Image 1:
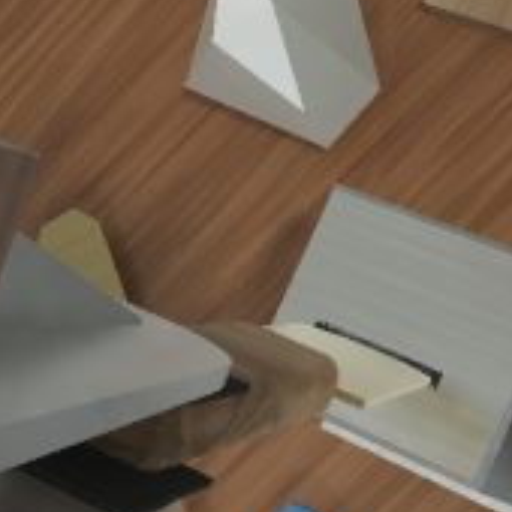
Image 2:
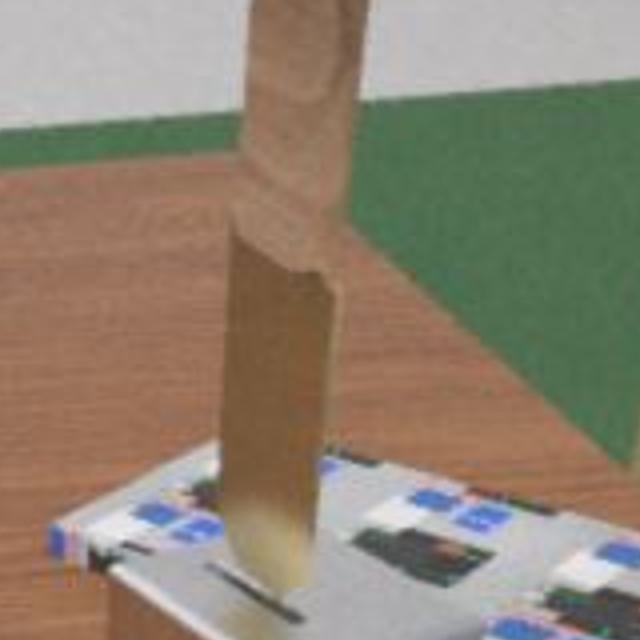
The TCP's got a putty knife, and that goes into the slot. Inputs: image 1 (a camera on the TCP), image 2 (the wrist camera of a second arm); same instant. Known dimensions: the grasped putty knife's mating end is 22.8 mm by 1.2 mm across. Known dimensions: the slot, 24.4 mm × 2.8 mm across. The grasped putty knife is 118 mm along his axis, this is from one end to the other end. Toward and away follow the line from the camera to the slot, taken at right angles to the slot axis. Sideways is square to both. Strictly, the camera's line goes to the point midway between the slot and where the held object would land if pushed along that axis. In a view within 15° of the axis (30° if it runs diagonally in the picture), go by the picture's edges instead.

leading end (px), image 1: (374, 351)
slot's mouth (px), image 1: (374, 353)
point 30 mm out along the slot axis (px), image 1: (310, 314)
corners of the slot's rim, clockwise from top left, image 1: (317, 319), (441, 372), (434, 388), (310, 334)
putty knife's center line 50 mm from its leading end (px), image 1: (299, 365)
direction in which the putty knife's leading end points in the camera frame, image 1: [0.33, 0.00, 0.94]
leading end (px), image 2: (257, 581)
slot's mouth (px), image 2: (253, 591)
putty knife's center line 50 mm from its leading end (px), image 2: (281, 312)
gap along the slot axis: 2.1 mm
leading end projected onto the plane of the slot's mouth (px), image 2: (256, 592)
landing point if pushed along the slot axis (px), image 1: (378, 354)
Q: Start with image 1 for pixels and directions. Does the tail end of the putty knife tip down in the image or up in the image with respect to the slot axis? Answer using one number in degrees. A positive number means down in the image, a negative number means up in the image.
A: 8
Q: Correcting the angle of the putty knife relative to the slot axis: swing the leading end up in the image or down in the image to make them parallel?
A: down
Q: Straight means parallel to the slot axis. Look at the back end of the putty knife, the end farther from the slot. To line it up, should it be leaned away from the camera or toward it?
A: Away
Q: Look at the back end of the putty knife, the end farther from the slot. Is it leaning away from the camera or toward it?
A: Toward it
